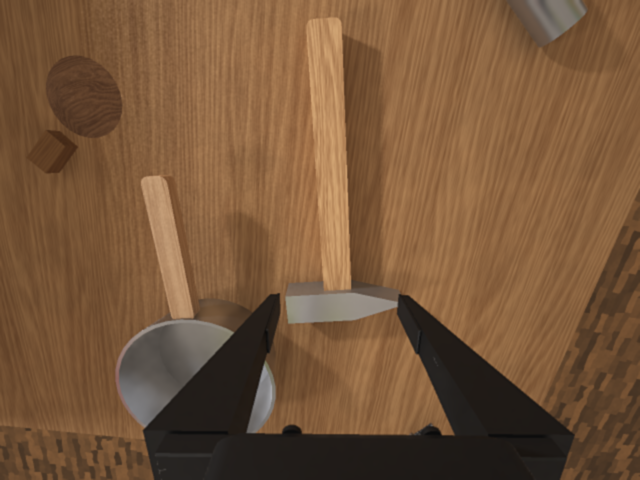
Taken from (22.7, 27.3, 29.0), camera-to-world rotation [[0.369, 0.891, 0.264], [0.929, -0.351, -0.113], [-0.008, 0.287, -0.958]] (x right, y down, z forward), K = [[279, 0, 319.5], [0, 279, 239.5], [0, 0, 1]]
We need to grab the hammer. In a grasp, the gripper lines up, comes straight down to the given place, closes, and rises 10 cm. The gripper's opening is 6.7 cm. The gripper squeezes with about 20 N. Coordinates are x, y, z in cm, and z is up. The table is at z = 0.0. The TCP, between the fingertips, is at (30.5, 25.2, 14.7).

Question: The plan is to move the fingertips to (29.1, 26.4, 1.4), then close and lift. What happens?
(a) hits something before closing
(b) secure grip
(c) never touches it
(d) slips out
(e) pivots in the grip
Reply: e

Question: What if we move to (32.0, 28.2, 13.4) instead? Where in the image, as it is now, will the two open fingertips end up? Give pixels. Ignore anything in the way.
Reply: (337, 296) and (446, 297)

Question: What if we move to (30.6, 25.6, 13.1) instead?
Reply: (289, 288) and (395, 289)

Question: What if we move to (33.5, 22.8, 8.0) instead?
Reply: (280, 301) and (359, 302)

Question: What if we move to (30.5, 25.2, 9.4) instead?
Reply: (290, 267) and (379, 268)

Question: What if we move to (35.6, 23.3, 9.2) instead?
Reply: (293, 328) and (375, 328)

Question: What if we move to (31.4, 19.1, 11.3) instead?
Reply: (214, 316) and (306, 317)

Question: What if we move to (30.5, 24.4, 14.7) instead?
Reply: (267, 307) and (383, 308)
